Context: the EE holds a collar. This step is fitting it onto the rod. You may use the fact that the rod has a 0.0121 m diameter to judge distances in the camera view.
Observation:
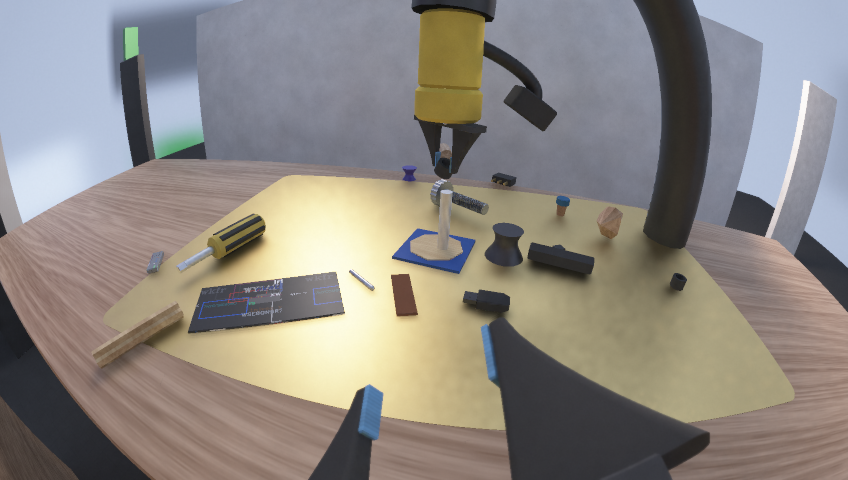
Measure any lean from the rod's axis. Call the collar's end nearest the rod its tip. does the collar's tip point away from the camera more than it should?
yes
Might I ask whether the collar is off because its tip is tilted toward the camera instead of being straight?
No
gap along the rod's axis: 18 mm
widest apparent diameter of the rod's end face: 12 px
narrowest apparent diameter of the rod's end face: 4 px
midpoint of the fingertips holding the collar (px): (444, 169)
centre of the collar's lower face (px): (442, 173)
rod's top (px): (446, 191)
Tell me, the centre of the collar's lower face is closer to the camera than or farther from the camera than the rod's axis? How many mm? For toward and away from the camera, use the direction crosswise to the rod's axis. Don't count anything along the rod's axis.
Can't tell exactly from this view: somewhere between 0 mm and 14 mm farther. A closer look or another angle would help.
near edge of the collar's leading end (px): (440, 178)
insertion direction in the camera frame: [-0.04, 0.88, 0.48]
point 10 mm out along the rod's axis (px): (447, 182)
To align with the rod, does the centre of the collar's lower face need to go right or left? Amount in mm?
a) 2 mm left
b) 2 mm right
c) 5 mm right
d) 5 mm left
c
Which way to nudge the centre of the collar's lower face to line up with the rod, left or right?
right
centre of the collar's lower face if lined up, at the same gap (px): (447, 174)
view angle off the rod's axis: 70.4 deg
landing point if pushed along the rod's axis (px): (441, 189)
